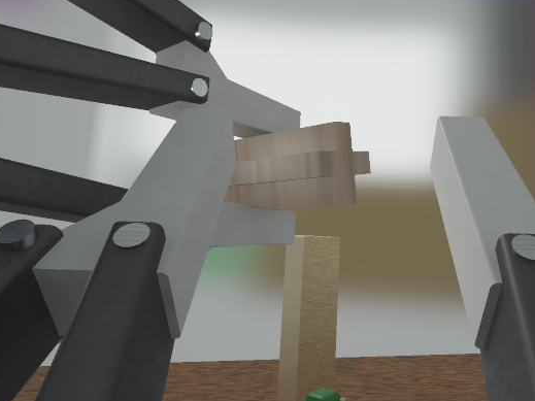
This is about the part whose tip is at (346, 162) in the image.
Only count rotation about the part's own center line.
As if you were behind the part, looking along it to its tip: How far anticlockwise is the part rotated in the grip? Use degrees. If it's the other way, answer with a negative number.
-11

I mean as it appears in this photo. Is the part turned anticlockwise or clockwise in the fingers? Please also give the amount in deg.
11° anticlockwise

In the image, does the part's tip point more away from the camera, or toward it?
toward
